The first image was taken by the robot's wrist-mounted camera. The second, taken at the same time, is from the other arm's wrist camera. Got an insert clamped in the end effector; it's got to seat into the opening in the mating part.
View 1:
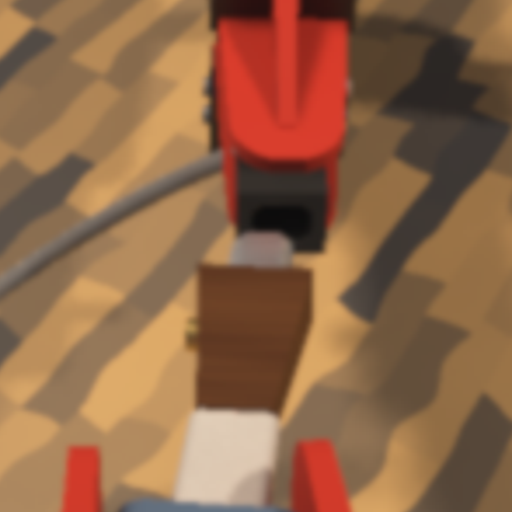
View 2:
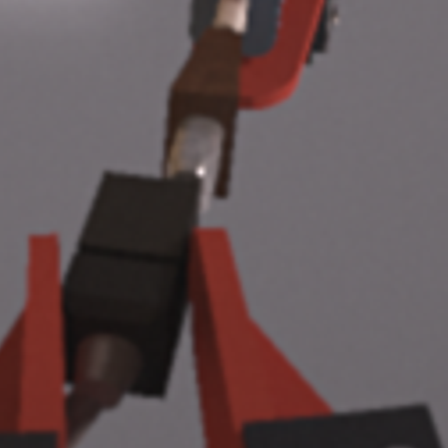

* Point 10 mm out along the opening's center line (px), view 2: x=165, y=176
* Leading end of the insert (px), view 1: x=263, y=245
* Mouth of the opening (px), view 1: x=281, y=223
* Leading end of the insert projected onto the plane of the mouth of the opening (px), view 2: x=171, y=246
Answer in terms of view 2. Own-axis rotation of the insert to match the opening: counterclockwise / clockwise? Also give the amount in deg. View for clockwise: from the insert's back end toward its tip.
Clockwise, 2°
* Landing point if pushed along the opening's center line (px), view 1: x=262, y=210
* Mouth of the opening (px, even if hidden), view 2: x=151, y=224
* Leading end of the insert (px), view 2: x=186, y=194
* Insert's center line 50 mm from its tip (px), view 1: x=228, y=461
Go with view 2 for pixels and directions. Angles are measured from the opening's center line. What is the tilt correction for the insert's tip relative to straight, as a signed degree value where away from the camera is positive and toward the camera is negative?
+6°
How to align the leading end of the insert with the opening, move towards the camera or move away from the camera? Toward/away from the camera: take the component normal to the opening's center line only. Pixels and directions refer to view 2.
Towards
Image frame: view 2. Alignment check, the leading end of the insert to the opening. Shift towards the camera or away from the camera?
Towards
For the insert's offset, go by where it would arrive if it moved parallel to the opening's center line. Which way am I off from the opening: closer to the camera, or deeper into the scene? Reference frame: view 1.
Closer to the camera.
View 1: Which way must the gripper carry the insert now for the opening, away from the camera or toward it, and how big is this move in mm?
Away from the camera, 2.9 mm.
